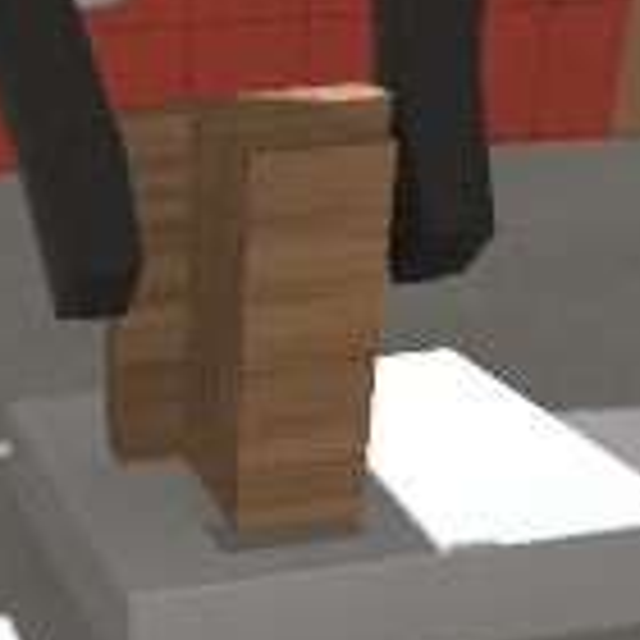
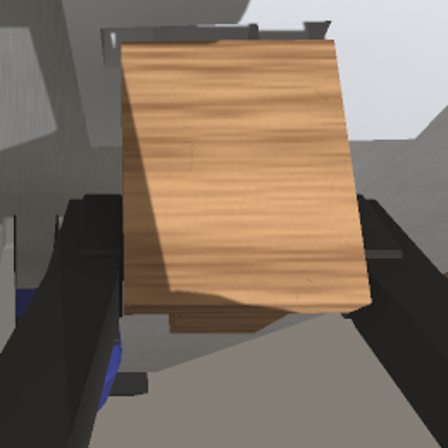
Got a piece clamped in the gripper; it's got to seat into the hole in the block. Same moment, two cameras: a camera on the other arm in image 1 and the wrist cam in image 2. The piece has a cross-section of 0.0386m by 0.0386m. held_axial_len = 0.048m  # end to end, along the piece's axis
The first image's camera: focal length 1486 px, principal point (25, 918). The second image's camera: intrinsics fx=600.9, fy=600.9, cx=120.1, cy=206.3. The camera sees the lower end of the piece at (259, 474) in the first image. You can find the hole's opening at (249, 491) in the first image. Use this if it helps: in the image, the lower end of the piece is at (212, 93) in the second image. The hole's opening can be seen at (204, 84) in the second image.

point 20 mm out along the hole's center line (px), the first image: (255, 355)
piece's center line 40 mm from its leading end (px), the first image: (273, 184)
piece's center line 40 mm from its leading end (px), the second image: (224, 279)
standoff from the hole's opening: 2 mm
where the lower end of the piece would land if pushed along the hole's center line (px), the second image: (211, 83)
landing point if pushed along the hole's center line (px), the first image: (258, 489)

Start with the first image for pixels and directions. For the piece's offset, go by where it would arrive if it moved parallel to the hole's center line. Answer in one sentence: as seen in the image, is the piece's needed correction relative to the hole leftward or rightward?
Its needed correction is leftward.

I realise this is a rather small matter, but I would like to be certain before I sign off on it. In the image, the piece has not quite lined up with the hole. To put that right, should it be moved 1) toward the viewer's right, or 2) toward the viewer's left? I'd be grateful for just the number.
2

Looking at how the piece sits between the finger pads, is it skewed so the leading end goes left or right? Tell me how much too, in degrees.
left, 1 degree

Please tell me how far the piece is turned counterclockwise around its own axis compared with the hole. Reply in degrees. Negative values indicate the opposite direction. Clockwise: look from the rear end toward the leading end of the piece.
-2

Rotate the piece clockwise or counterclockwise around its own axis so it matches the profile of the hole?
counterclockwise

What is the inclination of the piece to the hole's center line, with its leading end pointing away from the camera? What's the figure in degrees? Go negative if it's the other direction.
1

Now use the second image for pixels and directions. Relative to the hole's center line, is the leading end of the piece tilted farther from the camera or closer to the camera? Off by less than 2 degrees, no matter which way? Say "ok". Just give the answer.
ok
